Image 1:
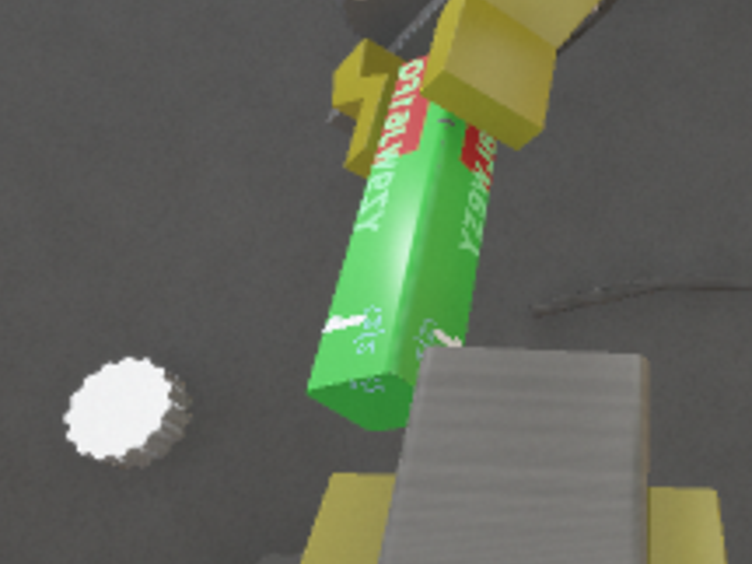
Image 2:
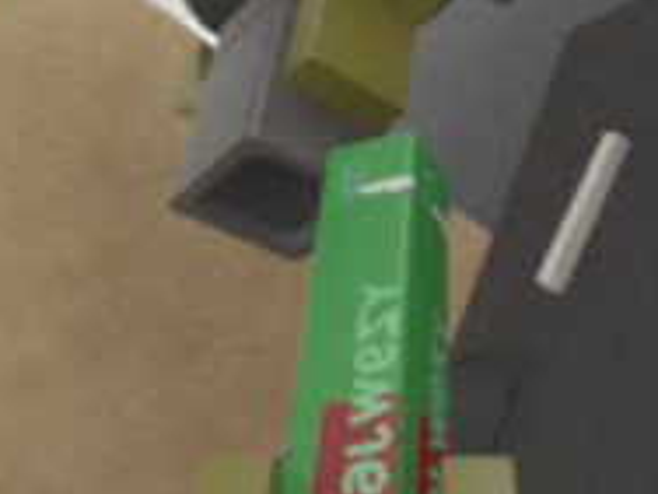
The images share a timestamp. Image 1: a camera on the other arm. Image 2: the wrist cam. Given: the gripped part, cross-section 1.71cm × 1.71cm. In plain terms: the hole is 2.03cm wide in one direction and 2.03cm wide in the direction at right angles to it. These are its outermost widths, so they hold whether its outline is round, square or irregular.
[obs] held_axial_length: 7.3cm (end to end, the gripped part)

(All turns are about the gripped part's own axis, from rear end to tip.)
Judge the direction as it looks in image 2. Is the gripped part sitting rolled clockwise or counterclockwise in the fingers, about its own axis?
Counterclockwise

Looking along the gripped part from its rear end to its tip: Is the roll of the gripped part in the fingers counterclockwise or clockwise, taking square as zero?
Counterclockwise

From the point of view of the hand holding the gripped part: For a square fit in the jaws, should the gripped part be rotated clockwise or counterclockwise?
Clockwise

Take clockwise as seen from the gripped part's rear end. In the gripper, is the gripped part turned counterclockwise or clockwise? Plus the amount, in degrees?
22 degrees counterclockwise
